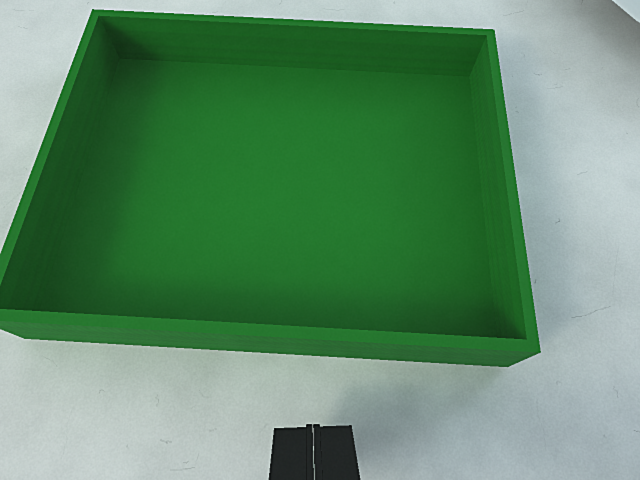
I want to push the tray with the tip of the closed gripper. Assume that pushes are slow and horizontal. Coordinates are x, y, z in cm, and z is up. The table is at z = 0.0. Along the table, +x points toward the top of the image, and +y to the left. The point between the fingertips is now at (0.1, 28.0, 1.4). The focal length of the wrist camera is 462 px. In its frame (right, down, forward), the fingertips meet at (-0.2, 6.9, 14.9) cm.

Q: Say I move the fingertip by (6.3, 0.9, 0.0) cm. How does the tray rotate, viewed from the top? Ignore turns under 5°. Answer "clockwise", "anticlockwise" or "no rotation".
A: no rotation

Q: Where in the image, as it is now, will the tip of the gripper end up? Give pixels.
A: (289, 271)

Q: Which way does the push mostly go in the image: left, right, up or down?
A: up

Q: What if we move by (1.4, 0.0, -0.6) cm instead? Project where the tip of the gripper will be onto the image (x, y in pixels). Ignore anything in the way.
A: (313, 407)
